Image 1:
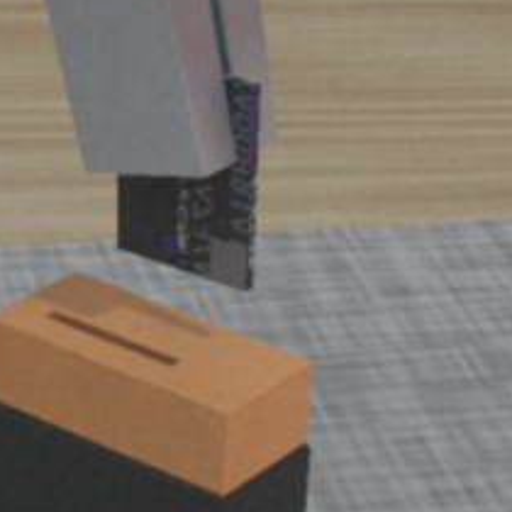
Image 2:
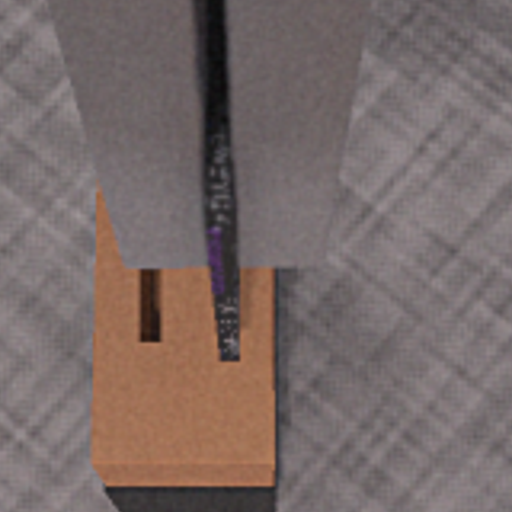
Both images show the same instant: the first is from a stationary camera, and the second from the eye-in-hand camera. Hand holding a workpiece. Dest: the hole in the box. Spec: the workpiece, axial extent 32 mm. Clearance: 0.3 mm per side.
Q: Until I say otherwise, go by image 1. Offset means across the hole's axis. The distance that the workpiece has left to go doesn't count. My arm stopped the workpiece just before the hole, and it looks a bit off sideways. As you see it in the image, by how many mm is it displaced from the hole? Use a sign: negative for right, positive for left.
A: -10.5 mm

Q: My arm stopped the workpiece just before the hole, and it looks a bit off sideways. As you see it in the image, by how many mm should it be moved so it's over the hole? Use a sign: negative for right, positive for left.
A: +10.5 mm

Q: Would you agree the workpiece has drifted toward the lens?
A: No

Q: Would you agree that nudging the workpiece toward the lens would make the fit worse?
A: No

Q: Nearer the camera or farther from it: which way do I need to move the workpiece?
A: Nearer the camera.
